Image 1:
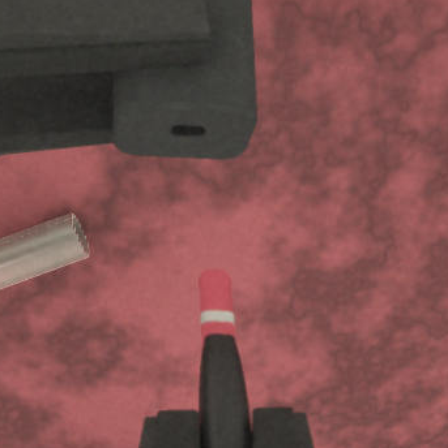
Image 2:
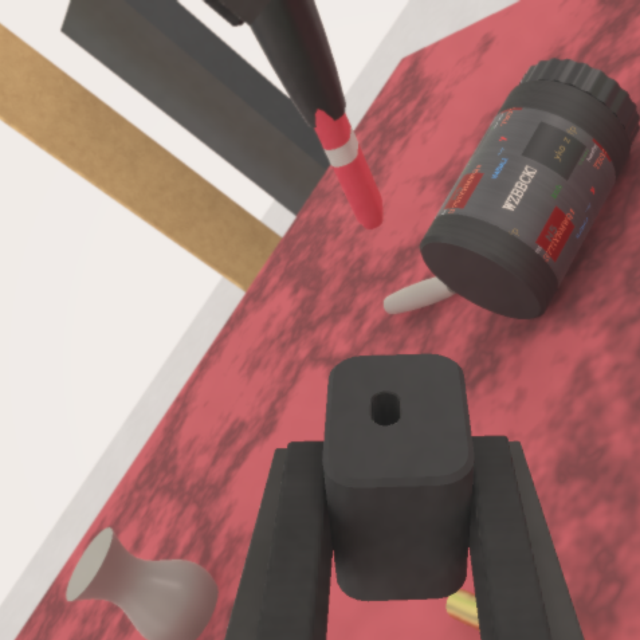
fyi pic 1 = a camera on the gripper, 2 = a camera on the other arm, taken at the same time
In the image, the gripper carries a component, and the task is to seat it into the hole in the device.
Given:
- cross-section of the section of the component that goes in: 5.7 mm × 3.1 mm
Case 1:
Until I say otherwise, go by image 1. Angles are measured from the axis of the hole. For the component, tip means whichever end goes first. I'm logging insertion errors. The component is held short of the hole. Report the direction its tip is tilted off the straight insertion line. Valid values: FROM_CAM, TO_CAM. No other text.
FROM_CAM

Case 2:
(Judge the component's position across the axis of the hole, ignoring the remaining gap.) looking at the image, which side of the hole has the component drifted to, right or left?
right

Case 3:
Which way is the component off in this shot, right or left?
It's off to the right.

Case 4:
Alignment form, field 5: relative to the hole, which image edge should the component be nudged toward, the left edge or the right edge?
Left edge
